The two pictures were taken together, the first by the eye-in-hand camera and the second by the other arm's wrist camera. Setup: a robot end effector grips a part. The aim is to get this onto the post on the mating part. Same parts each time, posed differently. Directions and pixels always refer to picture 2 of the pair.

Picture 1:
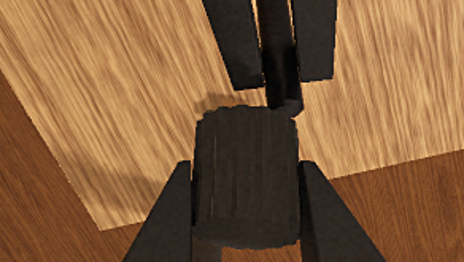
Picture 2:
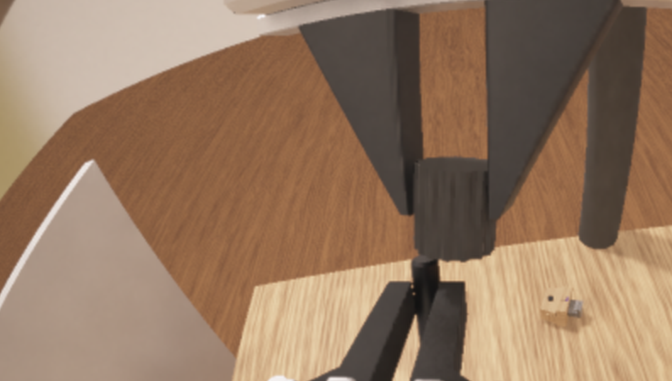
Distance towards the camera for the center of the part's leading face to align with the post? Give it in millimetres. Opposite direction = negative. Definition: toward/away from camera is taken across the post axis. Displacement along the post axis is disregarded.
-3.5

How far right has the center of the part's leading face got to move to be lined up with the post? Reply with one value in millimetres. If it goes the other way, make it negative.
-8.7
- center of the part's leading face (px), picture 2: x=454, y=247
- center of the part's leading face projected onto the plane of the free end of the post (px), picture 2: x=455, y=260

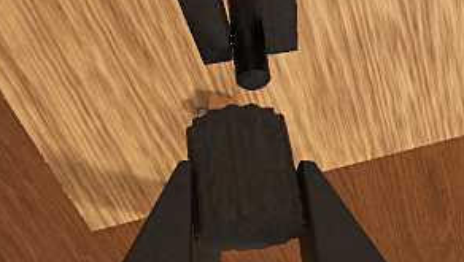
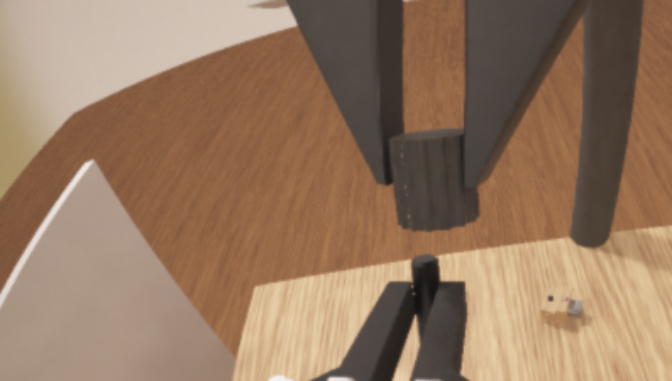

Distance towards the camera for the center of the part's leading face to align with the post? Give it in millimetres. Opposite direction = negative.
-1.8

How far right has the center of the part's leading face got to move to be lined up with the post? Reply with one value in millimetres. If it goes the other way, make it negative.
-5.0
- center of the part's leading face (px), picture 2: x=439, y=218
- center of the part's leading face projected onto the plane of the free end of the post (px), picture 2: x=441, y=258
